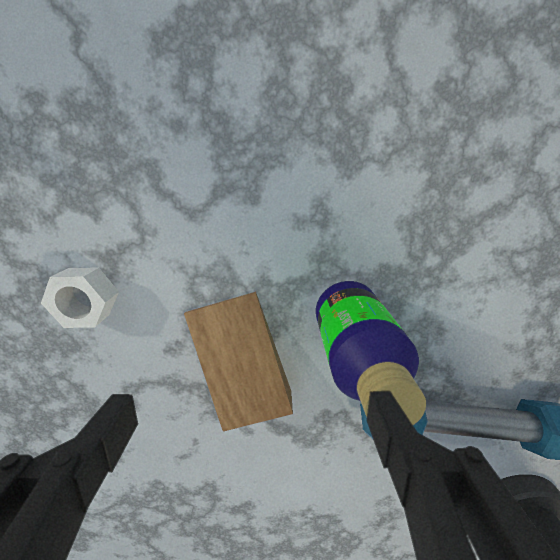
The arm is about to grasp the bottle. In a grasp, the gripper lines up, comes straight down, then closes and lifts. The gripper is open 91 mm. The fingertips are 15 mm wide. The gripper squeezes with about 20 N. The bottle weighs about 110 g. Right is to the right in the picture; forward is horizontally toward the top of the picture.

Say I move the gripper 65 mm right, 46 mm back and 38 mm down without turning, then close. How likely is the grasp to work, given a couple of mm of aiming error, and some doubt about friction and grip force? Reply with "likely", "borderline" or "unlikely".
unlikely

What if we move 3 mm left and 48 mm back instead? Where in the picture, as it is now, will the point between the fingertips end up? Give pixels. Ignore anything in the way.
[248, 494]

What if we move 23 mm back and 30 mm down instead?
[257, 401]
